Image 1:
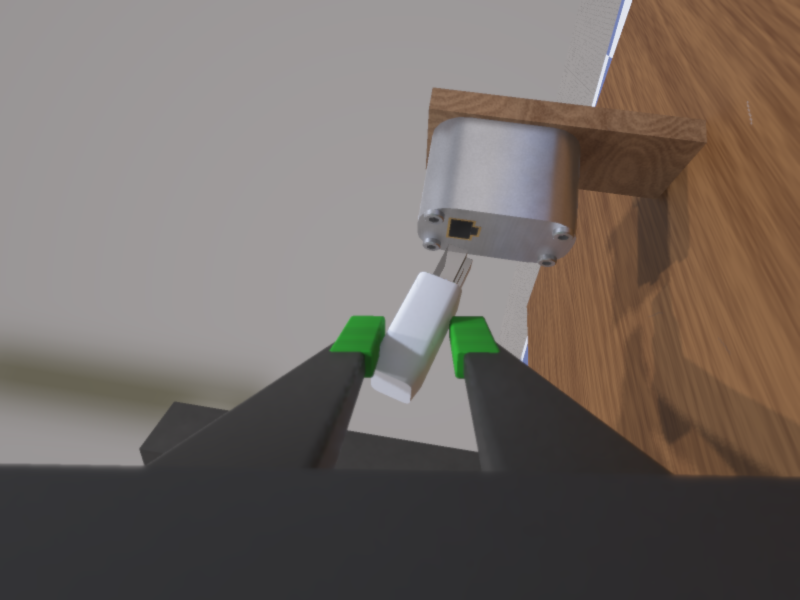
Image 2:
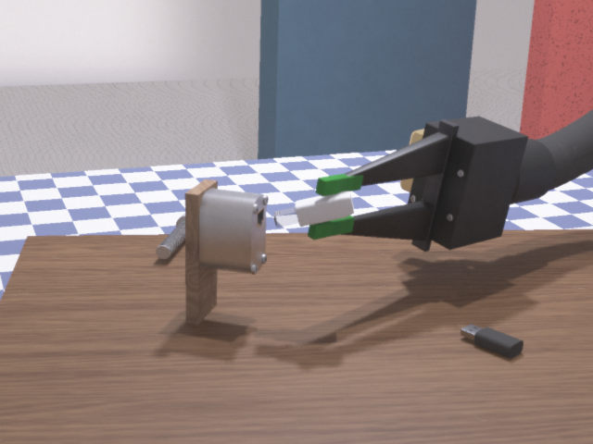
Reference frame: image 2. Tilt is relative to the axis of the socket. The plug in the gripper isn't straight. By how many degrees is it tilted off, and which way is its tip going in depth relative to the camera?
8.2°, tip toward the camera

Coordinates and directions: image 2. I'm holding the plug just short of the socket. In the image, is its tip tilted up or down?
Down

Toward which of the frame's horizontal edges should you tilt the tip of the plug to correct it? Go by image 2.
Toward the top edge
